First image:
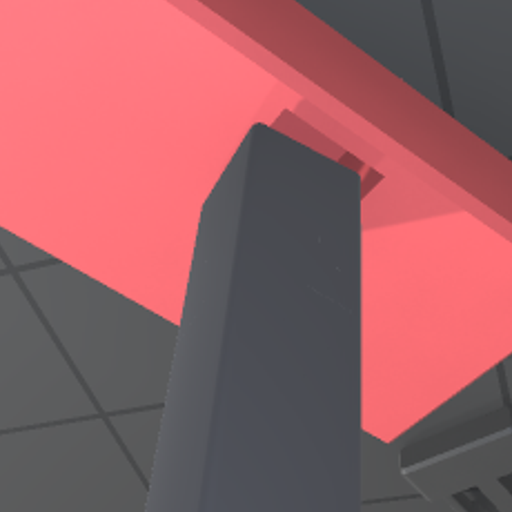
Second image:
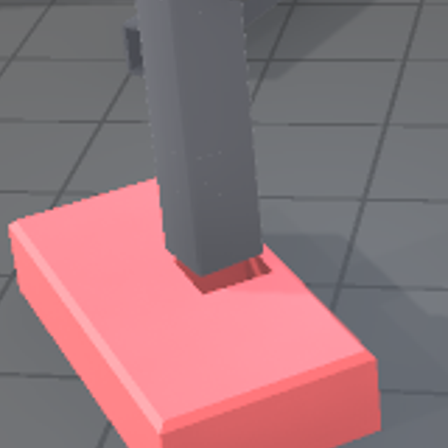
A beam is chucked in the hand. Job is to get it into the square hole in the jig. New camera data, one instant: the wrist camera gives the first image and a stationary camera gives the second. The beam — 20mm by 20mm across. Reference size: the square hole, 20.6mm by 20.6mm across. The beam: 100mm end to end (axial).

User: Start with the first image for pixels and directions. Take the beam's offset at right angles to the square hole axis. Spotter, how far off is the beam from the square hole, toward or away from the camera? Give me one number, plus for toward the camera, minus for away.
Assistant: +0.7 mm
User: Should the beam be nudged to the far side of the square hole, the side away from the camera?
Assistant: Yes
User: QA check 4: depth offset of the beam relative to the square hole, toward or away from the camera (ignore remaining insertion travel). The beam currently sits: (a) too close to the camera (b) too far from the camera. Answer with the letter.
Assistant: a
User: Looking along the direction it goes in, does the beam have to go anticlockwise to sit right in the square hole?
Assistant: No
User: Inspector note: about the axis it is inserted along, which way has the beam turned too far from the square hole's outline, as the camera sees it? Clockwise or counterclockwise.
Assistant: counterclockwise
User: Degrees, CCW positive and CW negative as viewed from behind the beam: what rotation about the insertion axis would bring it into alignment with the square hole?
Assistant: -7.0°
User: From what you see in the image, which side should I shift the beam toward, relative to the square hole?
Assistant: The right
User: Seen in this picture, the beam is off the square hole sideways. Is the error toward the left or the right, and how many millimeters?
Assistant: Toward the left, 2.8 mm
